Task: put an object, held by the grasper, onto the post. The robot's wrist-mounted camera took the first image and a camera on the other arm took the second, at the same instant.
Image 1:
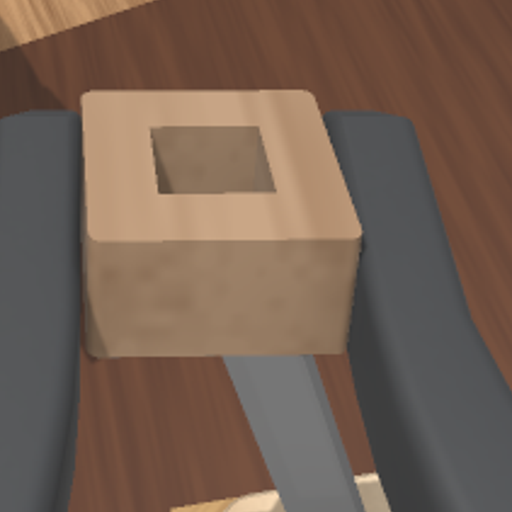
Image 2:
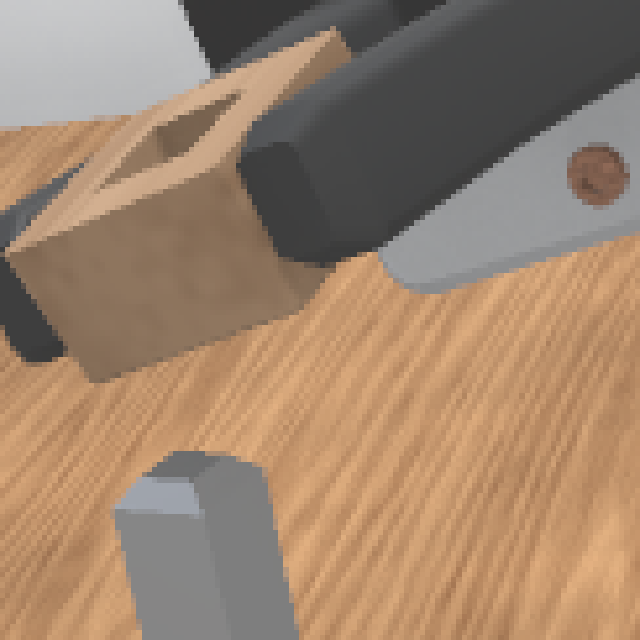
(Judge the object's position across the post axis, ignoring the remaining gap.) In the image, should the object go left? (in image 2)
Yes
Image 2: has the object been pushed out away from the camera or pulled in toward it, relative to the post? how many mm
pushed out away from the camera, 7.1 mm
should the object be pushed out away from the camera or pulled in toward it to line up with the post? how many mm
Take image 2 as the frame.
pulled in toward the camera, 7.1 mm
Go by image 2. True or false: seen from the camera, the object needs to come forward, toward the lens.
True
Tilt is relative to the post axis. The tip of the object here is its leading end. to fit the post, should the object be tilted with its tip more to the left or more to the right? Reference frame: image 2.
left
